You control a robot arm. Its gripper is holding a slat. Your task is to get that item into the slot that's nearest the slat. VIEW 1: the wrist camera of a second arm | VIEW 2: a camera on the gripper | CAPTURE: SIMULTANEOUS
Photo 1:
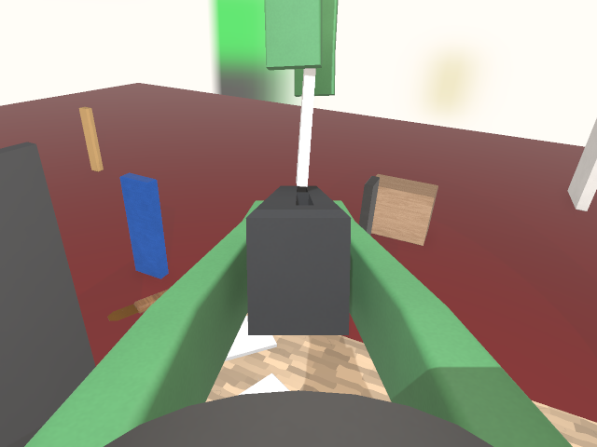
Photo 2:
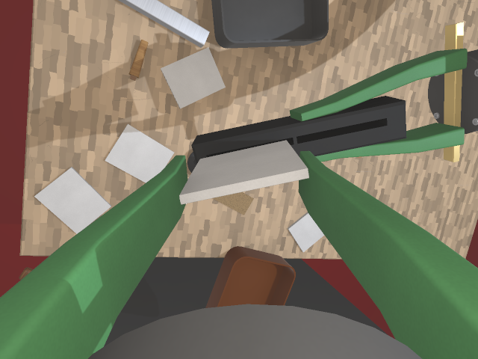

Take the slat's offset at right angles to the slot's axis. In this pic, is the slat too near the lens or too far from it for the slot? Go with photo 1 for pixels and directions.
Too far

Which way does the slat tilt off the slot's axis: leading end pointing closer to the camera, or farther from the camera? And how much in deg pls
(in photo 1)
0 degrees

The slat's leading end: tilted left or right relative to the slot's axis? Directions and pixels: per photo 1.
Left

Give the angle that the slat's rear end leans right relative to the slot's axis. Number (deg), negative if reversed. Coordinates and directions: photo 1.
4

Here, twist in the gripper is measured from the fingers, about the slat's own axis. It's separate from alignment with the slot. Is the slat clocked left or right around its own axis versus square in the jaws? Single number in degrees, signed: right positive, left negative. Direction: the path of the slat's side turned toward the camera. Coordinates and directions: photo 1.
11

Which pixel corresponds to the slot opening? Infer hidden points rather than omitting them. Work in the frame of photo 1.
[301, 189]

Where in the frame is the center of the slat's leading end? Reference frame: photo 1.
[300, 184]

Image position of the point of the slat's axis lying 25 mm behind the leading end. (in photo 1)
[304, 134]

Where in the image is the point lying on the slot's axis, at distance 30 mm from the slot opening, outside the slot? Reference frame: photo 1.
[302, 127]

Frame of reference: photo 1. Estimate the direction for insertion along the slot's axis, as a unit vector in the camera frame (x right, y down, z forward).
[0.00, 0.99, 0.14]

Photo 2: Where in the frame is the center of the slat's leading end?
[243, 152]

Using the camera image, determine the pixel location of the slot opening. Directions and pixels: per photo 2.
[249, 149]

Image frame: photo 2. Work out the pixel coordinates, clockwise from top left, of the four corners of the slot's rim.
[206, 155], [292, 137], [293, 144], [207, 162]

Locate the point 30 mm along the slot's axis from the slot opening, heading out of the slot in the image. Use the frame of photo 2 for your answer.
[251, 163]

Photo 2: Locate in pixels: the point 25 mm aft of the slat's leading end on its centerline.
[243, 161]

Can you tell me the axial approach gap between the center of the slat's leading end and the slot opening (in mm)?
2.2

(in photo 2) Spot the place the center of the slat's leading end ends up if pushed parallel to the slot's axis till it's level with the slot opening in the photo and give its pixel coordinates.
[243, 151]

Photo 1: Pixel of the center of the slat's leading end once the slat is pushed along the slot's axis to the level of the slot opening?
[300, 188]
